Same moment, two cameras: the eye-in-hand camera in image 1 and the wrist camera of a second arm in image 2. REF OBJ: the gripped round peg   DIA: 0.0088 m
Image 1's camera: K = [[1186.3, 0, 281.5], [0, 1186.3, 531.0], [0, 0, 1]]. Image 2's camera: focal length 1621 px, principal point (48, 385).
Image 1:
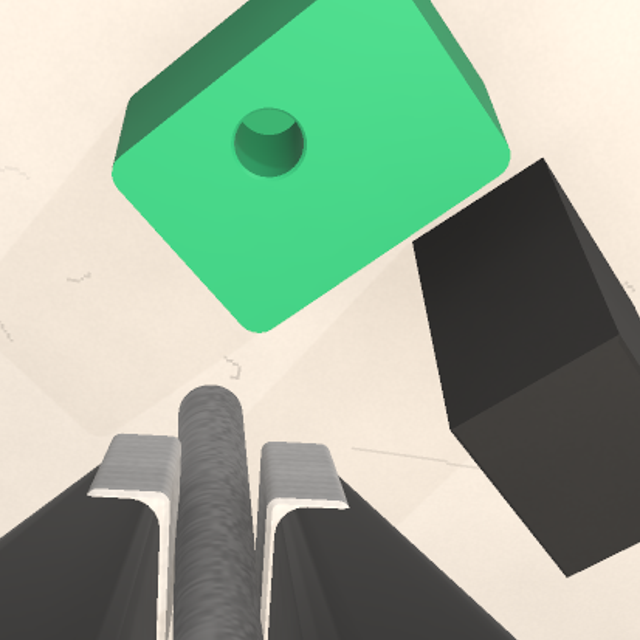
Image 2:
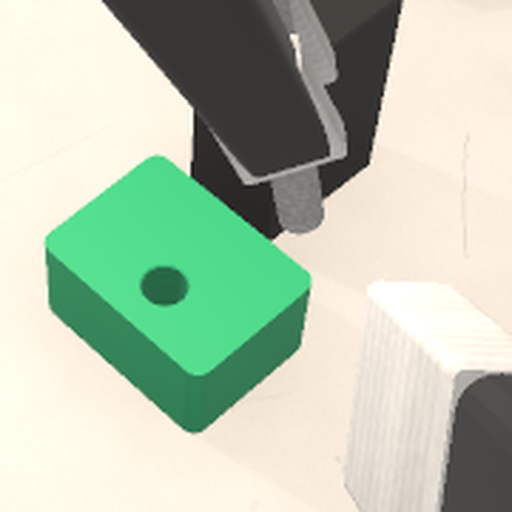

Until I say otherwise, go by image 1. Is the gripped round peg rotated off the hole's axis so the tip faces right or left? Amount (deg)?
Left, 3°
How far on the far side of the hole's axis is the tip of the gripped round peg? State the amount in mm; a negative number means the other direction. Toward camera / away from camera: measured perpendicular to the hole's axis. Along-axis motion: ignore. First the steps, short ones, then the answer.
Image 1: tip at (210, 413), hole at (269, 145)
Image 2: tip at (301, 217), hole at (165, 285)
Let g be the gap along the axis, d the offset away from image 1's camera, and s the offset to the right in image 1
s ≈ -6.9 mm
In image 1 it looks 34.8 mm out along the axis: 0.38 g + 0.92 d + 0.05 s = 34.8
In image 2 it looks 13.9 mm out along the axis: 0.56 g + 0.08 d + 0.82 s = 13.9
Solving: g = 31.3 mm, d = 25.3 mm
=> 25.3
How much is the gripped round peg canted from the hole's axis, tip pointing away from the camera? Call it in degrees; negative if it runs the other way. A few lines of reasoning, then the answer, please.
If it were straight, the gripped round peg would be seen about 35° from end-on
It's seen about 23° from end-on
Its tail end leans 35 - 23 = 12° closer to the camera, so its tip points farther from the camera
=> 12
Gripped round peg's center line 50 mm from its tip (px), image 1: (217, 613)
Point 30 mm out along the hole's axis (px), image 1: (269, 242)
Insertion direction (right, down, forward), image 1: [-0.01, -0.65, 0.76]
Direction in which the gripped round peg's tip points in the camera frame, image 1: [-0.07, -0.49, 0.87]
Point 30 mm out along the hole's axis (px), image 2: (168, 198)
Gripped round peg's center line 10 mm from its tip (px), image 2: (295, 184)
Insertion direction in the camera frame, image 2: [0.04, 0.51, 0.86]
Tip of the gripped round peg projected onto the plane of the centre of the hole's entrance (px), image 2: (287, 306)
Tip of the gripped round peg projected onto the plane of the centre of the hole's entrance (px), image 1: (217, 299)
